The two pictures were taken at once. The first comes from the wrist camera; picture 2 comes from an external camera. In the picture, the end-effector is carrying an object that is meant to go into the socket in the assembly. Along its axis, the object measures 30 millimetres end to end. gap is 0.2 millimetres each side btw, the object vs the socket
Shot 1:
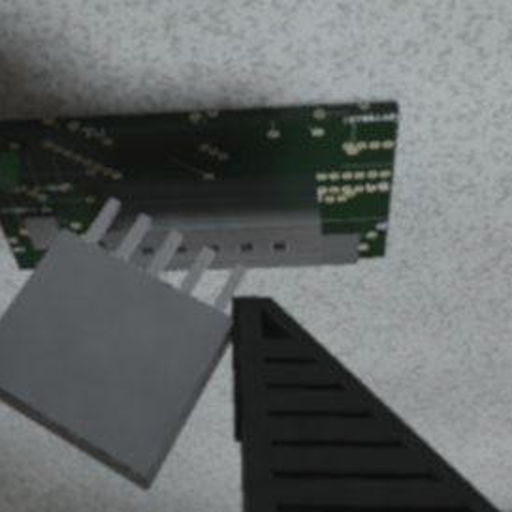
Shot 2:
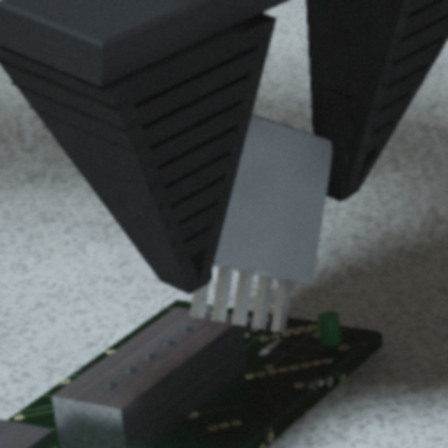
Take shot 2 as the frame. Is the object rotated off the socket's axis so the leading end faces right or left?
left
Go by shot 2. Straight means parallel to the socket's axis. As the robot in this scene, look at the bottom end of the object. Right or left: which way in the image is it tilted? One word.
left
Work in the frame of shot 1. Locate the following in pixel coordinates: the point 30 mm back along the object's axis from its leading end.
(55, 427)
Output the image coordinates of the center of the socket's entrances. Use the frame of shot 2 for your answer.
(149, 355)
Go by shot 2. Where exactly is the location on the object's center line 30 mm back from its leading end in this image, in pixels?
(268, 125)
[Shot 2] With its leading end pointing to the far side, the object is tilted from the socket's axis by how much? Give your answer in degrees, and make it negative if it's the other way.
-25
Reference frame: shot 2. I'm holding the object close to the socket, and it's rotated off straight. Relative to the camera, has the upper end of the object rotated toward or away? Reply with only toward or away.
away
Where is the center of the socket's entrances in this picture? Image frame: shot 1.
(213, 249)
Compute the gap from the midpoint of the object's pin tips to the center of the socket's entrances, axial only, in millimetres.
5.5 mm
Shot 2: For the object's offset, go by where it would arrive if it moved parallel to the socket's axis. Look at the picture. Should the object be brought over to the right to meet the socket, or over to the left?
left
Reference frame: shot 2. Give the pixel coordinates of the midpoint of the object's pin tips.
(238, 325)
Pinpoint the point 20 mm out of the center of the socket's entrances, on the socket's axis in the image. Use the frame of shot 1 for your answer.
(213, 377)
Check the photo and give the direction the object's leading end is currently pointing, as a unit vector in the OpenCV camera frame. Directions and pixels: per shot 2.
[-0.15, 0.99, -0.05]
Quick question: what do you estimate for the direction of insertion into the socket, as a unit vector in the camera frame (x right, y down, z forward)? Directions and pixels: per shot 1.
[0.02, -0.74, 0.68]
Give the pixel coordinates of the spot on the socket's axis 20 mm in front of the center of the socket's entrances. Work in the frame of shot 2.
(132, 233)
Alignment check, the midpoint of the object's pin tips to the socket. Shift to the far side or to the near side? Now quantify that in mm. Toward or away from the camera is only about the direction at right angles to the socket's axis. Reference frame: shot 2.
far side, 5.3 mm
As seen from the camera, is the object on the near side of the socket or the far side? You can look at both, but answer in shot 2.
near
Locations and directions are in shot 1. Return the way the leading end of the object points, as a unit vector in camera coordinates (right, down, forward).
[0.50, -0.68, 0.53]
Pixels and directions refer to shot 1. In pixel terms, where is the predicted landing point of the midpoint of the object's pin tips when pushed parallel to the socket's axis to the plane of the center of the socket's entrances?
(178, 200)
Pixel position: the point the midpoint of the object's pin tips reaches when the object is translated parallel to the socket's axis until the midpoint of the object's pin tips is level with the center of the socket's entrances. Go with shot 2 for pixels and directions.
(242, 358)
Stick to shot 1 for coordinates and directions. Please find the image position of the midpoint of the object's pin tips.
(177, 234)
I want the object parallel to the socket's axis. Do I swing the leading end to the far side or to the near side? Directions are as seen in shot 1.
far side
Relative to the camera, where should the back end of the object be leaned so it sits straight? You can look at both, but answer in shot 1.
Toward the camera
